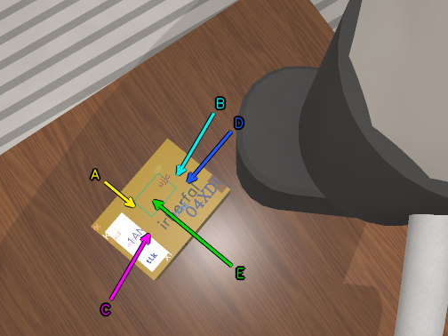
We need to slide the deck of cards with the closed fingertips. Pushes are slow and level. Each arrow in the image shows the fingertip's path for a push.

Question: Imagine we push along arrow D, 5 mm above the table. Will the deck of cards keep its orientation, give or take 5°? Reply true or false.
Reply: true
